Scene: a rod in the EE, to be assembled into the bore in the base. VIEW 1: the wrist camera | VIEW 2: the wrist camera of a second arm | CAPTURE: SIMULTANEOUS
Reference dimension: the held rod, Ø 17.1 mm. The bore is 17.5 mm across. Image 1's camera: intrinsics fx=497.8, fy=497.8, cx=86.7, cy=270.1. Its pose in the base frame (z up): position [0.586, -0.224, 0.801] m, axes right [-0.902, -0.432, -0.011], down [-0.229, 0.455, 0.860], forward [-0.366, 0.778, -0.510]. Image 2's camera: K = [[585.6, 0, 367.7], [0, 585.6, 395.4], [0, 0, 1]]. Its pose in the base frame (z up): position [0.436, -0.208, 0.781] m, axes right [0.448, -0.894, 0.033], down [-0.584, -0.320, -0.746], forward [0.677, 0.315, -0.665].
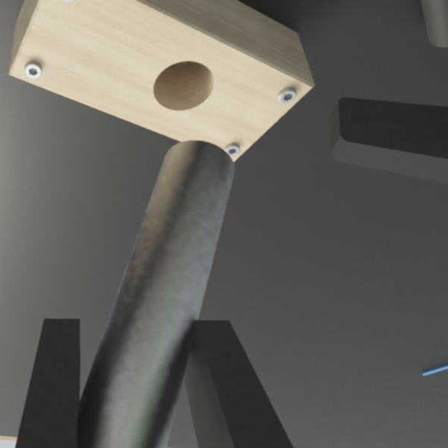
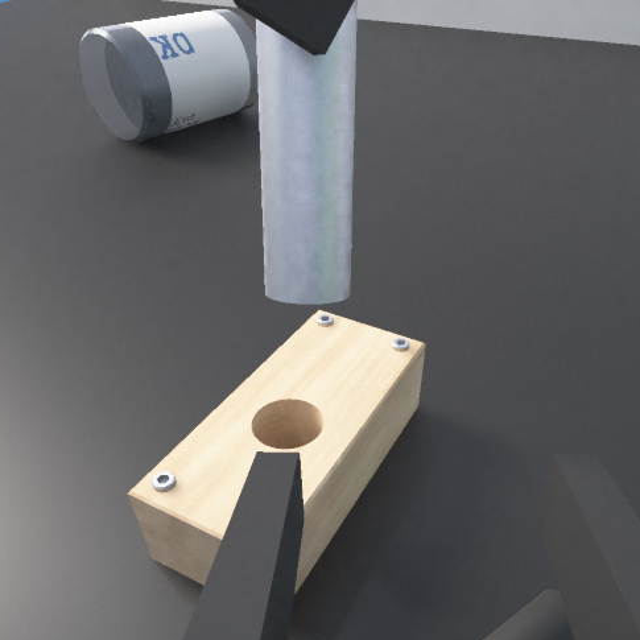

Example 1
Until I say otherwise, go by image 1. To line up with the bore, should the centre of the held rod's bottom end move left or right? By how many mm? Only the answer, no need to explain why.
1.2 mm left

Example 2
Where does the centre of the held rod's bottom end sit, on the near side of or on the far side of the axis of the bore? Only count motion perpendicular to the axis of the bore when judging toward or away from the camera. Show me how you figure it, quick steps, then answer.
Image 1: leading end at (198, 167), bore at (183, 87)
Image 2: leading end at (307, 293), bore at (287, 422)
Let g be the gap along the axis, d the offset away from image 1's camera, and s the offset to the right in image 1
s ≈ 1.2 mm
In image 1 it looks 18.8 mm out along the axis: 0.64 g + 0.77 d = 18.8
In image 2 it looks 6.1 mm across the axis (right is positive): -1.0 d + 0.1 s = 6.1
Solving: g = 36.6 mm, d = -6.0 mm
Answer: Near side

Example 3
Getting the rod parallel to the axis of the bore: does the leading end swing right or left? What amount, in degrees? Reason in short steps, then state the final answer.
Leading end at (198, 167)
50 mm back along its center line: (143, 351)
If it were straight, that would be at (225, 364)
The difference has a component of 78.8 px left
At about 5.26 px/mm, that's 78.8 / 5.26 = 15.0 mm
Its tail end leans asin(15.0 / 50) = 17° that way, so its leading end points right
Answer: 17 degrees left
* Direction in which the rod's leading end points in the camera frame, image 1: [0.32, -0.81, 0.48]
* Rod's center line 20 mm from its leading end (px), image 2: (307, 188)
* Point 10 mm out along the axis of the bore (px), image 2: (285, 391)
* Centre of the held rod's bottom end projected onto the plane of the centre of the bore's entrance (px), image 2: (313, 422)
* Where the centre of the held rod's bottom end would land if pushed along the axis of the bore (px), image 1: (185, 69)
